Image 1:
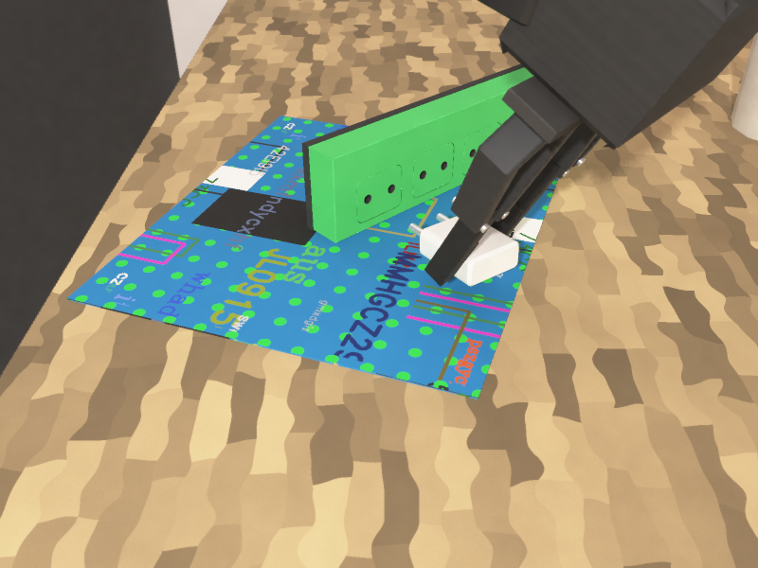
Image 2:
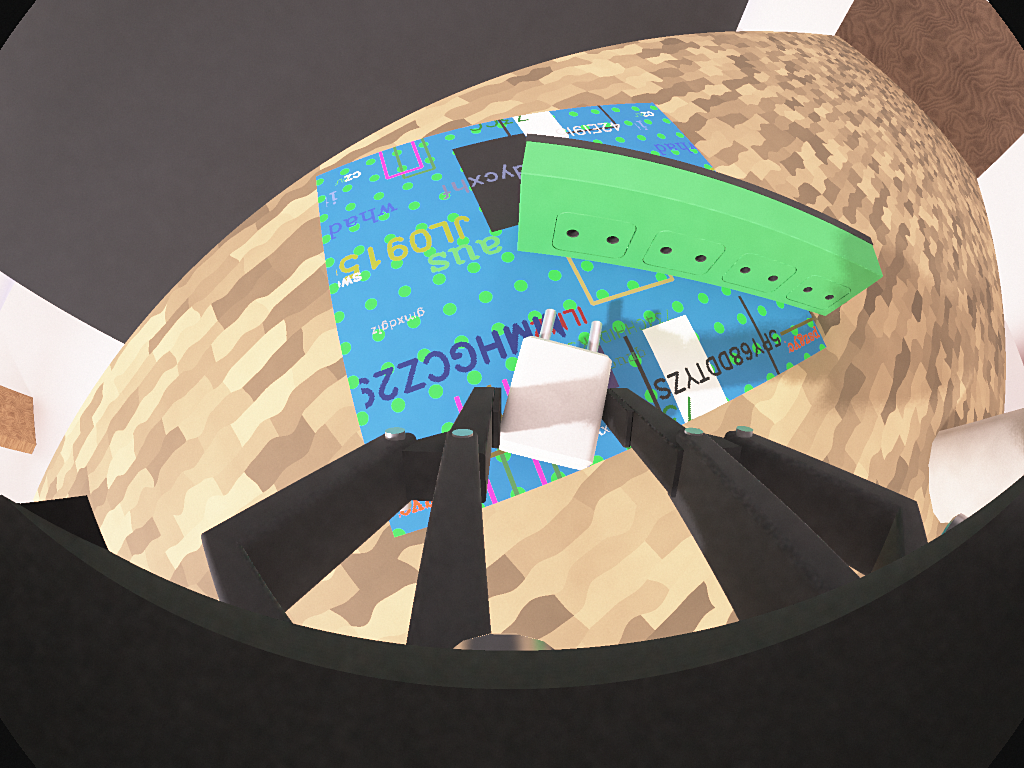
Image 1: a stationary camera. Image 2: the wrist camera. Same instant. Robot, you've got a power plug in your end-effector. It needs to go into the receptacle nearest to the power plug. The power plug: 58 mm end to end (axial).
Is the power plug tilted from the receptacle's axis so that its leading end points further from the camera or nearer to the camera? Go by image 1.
further

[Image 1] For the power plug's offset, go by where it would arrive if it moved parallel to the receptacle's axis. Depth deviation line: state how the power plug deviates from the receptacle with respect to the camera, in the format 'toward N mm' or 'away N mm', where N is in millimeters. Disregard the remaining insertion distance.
toward 8 mm

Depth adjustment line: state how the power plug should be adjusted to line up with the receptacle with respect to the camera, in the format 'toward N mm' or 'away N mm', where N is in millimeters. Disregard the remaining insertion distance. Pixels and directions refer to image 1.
away 8 mm

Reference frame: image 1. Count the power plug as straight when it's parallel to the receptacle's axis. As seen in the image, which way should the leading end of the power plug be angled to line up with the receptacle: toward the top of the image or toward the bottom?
bottom

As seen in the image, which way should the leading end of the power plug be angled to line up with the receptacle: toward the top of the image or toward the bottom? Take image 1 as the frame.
bottom
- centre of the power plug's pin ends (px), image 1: (425, 221)
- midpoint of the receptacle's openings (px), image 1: (379, 194)
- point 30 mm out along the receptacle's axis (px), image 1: (415, 212)
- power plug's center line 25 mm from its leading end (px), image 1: (454, 239)
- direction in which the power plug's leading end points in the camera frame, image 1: [-0.57, -0.44, 0.70]
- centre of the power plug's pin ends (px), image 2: (574, 316)
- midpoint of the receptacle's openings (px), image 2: (592, 236)
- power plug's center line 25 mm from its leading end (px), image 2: (562, 373)
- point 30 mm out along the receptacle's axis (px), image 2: (591, 291)
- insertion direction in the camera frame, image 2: [0.12, -0.96, 0.27]
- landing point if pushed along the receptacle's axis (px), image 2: (579, 229)
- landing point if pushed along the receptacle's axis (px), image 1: (370, 192)
